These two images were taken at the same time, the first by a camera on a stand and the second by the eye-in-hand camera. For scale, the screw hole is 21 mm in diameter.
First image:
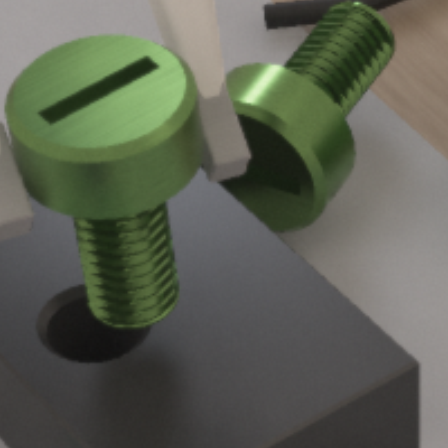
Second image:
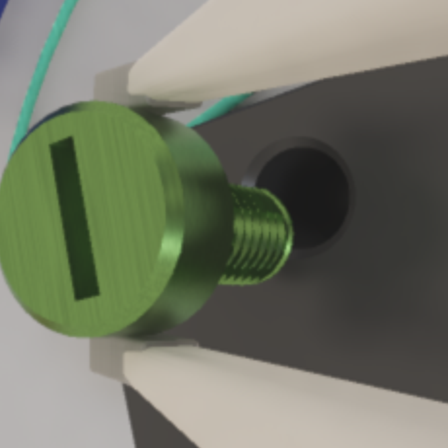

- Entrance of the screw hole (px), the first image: [94, 322]
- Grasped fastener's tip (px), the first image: [134, 298]
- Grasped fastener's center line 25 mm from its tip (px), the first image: [119, 211]
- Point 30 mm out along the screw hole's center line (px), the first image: [82, 217]
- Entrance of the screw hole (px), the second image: [295, 197]
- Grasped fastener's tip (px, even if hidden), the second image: [249, 236]
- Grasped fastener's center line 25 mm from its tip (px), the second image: [182, 229]
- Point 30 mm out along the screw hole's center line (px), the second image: [219, 192]
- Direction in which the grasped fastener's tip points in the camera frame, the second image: [0.68, 0.07, 0.73]
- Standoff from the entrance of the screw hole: 9 mm
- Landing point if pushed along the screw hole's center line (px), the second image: [269, 236]
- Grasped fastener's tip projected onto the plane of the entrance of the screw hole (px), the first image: [137, 328]
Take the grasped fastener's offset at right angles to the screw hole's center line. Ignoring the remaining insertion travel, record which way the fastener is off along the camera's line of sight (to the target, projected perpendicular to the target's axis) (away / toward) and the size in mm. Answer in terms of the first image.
Toward, 3 mm
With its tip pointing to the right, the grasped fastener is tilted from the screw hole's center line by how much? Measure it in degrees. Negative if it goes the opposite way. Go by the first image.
2.8
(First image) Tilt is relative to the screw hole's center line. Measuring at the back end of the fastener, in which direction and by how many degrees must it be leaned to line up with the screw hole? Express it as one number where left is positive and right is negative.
-2.8°
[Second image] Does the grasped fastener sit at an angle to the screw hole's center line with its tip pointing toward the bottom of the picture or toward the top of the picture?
Down
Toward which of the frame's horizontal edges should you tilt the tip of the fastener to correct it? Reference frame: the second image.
Toward the top edge
